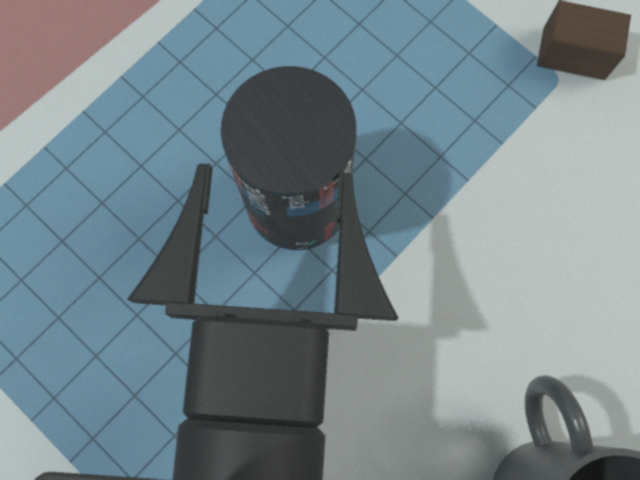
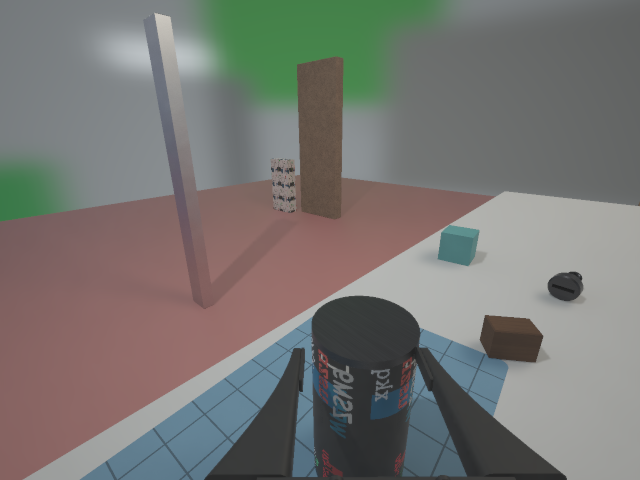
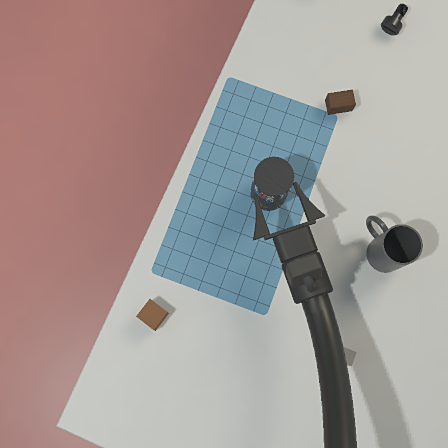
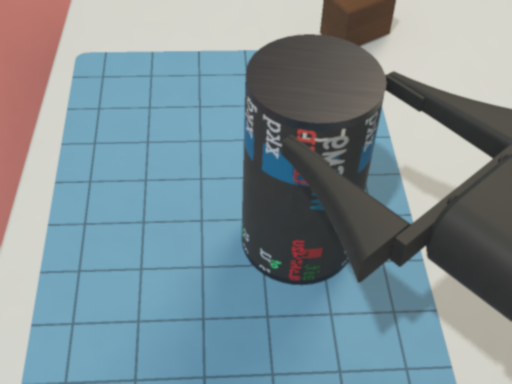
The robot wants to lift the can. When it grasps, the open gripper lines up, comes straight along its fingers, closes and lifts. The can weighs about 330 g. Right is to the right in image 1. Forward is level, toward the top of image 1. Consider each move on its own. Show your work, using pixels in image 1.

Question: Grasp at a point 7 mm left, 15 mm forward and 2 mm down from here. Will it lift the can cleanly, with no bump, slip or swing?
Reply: Open fingertips: (199, 137) and (325, 145)
Their height above the table: 115 mm
Way in: a finger hits the can at (323, 188).
Answer: No.

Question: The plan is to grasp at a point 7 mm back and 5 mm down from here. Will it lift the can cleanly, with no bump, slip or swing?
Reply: Open fingertips: (213, 183) and (339, 191)
Their height above the table: 112 mm
Way in: clear.
The fingers overlap it by 6 mm from their tips.
They meet a corner or a slope.
That's too steep for friction to hold.
Answer: No.
